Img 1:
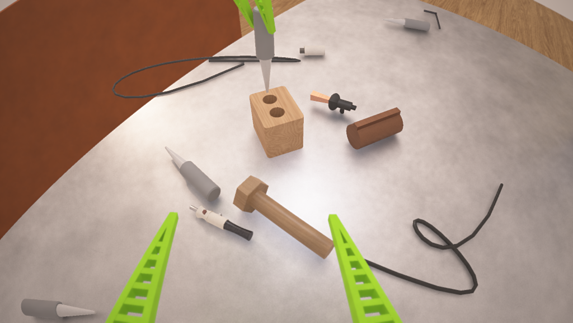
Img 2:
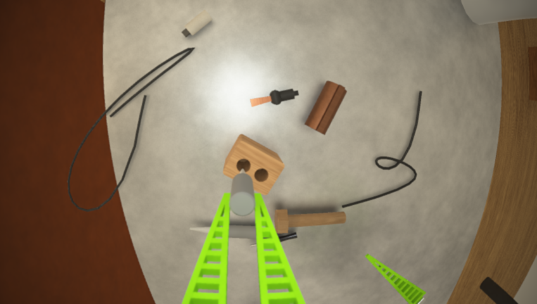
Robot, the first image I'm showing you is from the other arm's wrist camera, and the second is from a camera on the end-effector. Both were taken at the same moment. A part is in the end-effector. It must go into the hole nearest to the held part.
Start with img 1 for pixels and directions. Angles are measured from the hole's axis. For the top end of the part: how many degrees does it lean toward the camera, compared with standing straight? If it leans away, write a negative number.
-2.9°
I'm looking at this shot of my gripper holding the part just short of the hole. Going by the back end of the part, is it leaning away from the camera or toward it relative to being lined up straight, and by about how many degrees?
Away from the camera, 2.9°
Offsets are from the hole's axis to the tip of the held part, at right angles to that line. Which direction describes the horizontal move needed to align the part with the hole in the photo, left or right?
Right
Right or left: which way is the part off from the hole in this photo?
It's off to the left.
